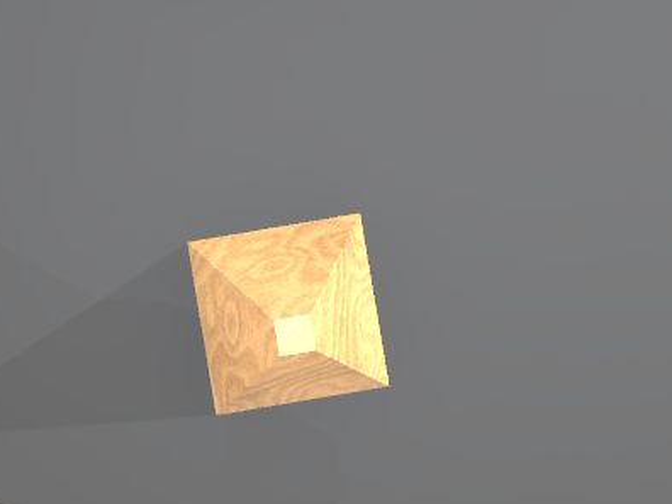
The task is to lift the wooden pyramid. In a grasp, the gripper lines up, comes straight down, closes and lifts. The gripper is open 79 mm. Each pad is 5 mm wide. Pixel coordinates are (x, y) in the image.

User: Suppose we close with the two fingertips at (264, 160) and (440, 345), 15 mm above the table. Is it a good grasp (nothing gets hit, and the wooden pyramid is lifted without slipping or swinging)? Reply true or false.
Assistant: false
